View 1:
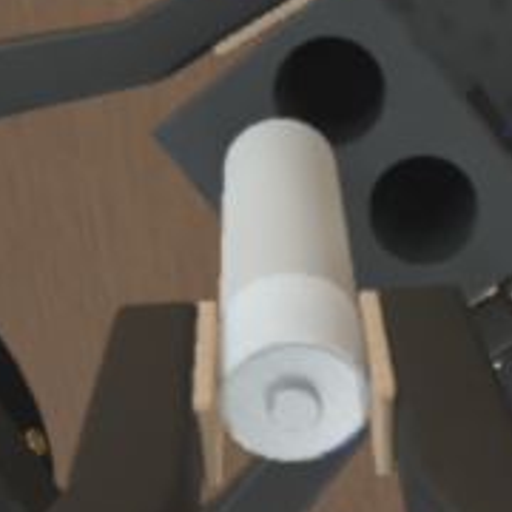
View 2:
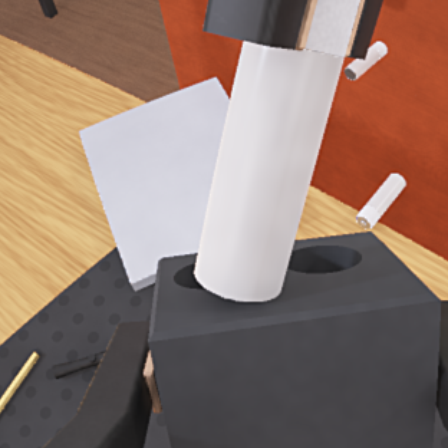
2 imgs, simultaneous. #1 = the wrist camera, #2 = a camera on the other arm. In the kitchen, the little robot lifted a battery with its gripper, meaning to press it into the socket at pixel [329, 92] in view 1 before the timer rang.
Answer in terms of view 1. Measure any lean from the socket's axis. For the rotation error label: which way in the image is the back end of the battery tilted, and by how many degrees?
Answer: Right, 6°

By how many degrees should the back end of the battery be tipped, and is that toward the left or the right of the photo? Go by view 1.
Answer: 6°, toward the left.

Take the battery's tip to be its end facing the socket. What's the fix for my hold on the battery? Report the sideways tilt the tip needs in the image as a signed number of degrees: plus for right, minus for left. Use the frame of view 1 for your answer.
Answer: 6°

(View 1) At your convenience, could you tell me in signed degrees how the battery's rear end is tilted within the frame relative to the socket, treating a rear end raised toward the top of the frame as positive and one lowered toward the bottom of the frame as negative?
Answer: -18°

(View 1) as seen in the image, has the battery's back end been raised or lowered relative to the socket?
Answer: it's been lowered.

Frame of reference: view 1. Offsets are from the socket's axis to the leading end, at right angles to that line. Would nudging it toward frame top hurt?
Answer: No

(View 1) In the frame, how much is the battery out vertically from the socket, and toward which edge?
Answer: 9.8 mm, toward the bottom edge

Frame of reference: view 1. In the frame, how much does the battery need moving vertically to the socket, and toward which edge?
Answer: 9.8 mm, toward the top edge

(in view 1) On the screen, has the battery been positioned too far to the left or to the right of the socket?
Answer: It has been positioned too far to the left.

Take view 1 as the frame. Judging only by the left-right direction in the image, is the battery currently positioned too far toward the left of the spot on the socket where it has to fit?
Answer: Yes
